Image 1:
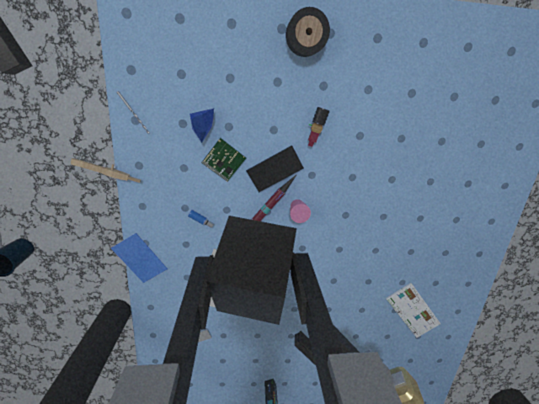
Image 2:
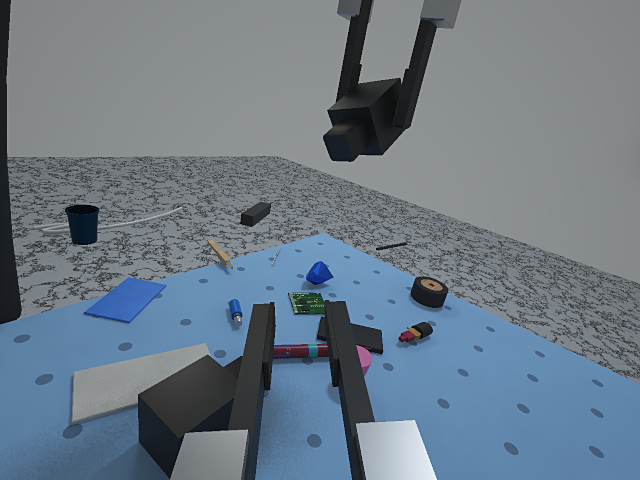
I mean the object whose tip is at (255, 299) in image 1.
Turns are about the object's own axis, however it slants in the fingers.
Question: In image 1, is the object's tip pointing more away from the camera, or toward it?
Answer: away

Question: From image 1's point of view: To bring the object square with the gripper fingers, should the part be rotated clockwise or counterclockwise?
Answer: counterclockwise

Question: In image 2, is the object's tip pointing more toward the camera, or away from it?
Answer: toward

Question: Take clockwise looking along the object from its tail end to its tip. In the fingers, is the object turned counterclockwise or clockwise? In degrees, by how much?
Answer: clockwise, 15 degrees

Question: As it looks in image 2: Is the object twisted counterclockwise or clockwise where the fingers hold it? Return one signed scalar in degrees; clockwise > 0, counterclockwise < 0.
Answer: -15

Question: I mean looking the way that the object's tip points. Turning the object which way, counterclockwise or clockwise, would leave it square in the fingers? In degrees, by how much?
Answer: counterclockwise, 15 degrees
